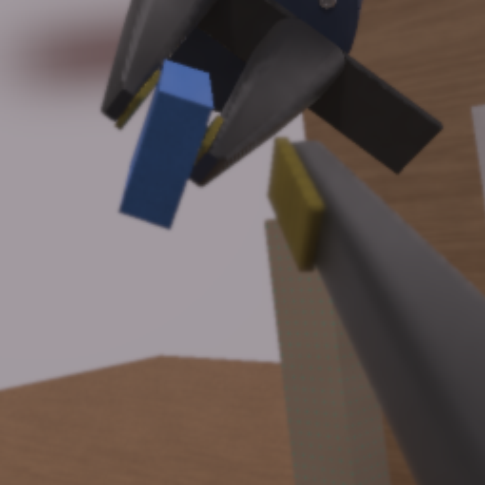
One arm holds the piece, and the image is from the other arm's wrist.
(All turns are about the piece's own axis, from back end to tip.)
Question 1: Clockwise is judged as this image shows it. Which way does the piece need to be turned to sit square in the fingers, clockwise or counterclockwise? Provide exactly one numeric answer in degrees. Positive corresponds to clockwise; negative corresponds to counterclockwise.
18.6

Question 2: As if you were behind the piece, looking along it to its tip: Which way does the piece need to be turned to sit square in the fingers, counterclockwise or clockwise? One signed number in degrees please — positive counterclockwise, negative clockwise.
18.6

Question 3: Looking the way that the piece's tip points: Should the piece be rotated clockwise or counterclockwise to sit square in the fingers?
Counterclockwise

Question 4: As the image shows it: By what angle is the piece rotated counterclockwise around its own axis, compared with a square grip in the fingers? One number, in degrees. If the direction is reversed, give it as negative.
18.6
